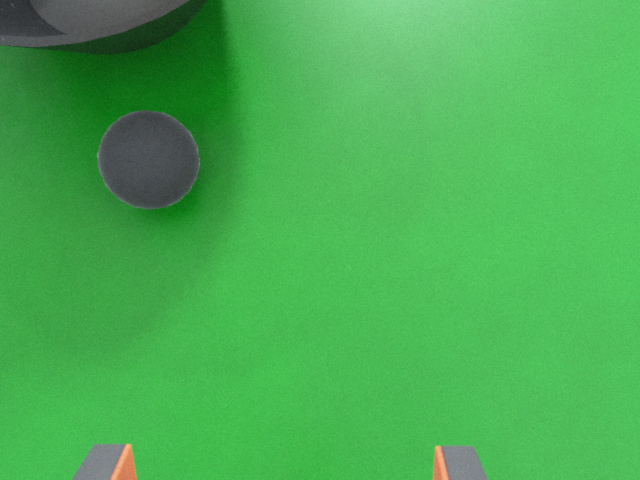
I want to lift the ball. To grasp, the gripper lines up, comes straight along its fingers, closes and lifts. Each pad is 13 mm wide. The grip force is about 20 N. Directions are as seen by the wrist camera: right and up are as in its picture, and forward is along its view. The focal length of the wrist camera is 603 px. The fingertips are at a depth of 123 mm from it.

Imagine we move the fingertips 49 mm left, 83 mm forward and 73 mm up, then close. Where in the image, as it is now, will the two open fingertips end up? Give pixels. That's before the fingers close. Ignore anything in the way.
[65, 163] and [242, 163]

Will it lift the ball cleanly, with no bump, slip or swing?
Yes.
